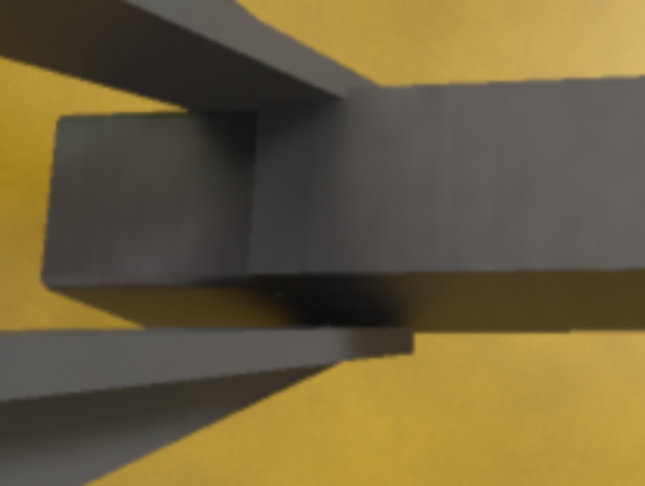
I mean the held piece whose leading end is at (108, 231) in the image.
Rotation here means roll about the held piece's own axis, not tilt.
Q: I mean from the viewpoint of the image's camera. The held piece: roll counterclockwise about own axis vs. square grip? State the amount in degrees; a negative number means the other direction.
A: -10.9
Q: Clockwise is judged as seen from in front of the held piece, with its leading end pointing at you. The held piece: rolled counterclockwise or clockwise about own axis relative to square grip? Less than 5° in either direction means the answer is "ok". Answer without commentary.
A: counterclockwise
